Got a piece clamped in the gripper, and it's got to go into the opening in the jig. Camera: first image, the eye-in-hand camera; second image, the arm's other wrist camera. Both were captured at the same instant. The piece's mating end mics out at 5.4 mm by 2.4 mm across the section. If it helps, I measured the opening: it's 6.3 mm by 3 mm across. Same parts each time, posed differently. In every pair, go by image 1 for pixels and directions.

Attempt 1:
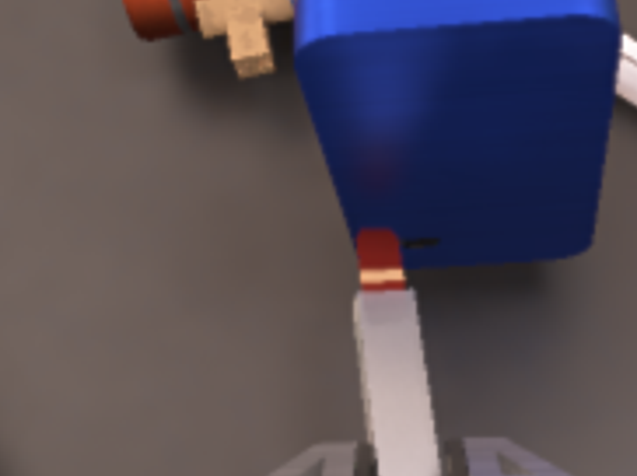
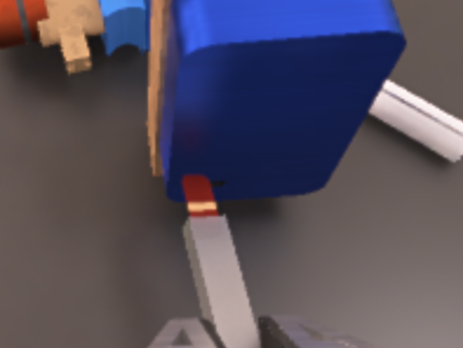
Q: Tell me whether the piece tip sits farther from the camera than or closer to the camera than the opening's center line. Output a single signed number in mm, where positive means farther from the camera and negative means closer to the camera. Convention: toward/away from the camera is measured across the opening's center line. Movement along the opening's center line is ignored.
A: -10.6
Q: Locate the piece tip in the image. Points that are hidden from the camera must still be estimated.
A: (374, 231)
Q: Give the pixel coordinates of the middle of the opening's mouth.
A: (419, 243)

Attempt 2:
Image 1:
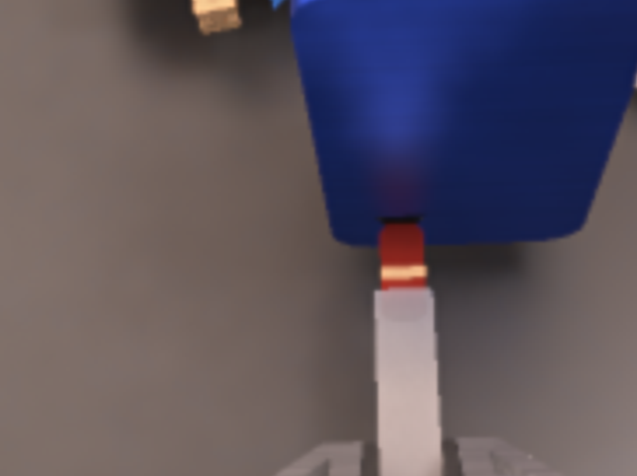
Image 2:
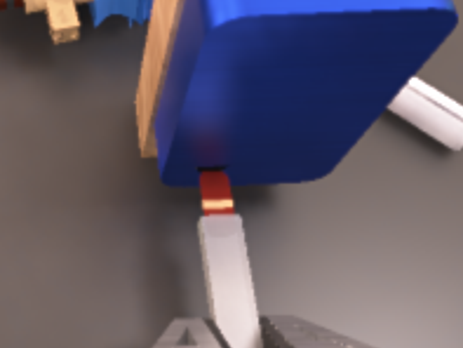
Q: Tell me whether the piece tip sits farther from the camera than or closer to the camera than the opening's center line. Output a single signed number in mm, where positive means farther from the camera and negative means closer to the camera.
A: 0.0
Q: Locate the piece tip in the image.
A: (400, 226)
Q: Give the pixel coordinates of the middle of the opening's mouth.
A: (400, 220)

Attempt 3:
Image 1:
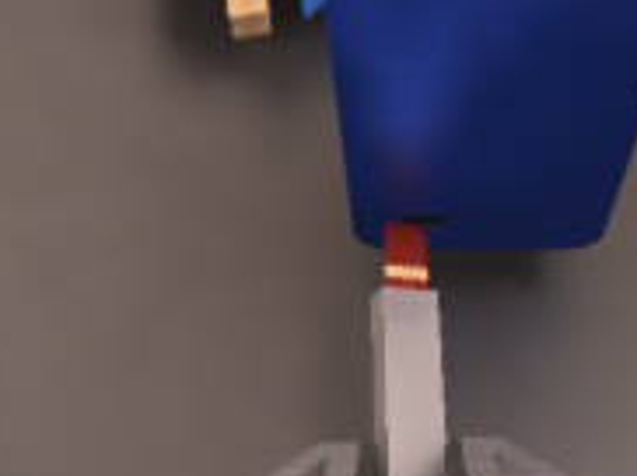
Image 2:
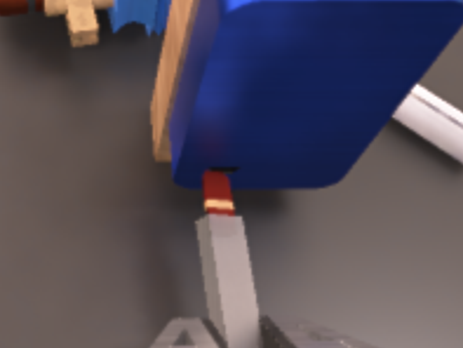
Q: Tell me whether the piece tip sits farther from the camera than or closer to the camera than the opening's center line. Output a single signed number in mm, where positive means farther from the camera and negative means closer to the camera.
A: -1.6
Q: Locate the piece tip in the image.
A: (401, 226)
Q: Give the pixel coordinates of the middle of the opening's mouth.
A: (422, 221)

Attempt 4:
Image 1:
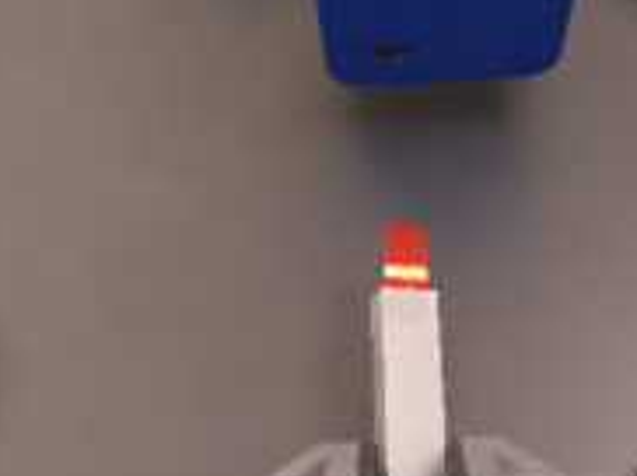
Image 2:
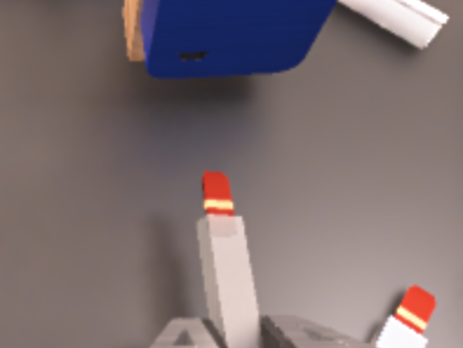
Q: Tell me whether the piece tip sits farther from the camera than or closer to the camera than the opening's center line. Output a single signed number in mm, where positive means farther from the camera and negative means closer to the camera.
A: 1.3
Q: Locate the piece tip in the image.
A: (400, 226)
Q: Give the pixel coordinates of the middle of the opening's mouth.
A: (390, 52)
